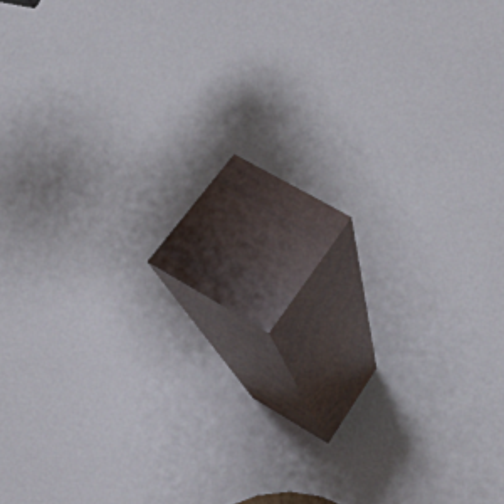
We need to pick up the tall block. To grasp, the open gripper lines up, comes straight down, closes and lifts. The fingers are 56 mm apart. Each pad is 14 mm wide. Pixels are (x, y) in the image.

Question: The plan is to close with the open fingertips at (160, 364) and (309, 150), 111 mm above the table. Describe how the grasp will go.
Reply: The fingers miss it, and close on air.
